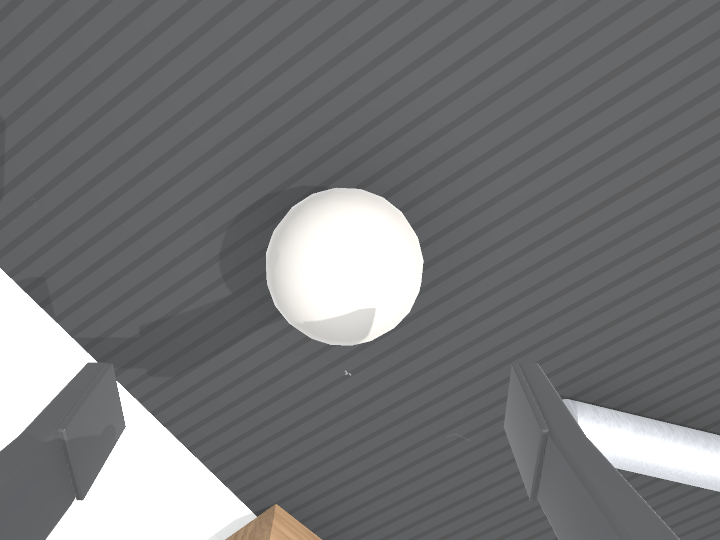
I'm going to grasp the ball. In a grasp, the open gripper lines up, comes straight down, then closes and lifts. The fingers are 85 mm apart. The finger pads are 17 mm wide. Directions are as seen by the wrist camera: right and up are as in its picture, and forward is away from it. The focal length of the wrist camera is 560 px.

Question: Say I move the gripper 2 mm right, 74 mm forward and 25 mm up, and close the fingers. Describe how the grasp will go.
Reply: It's held firmly, and lifts cleanly.
